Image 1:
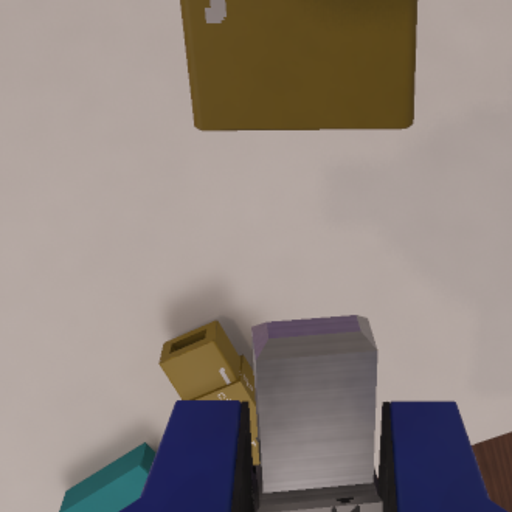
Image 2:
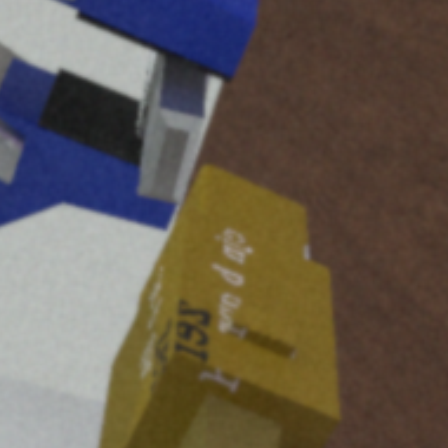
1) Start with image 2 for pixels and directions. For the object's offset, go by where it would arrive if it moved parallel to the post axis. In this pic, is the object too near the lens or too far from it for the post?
Too far

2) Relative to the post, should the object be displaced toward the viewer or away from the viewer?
Toward the viewer

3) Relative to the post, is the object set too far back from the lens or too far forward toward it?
Too far back from the lens, 2.0 mm.

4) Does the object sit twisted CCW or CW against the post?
It sits twisted 10.2° CW.

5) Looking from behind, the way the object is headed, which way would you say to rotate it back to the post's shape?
Counterclockwise.

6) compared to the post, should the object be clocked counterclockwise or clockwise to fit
counterclockwise

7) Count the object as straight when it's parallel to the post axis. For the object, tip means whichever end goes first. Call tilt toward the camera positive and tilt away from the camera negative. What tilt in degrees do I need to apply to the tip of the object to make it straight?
+1.6°

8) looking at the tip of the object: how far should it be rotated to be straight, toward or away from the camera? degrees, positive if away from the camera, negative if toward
-1.6°

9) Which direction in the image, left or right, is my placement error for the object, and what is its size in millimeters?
Right, 6.9 mm

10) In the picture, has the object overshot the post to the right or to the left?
It has overshot to the right.
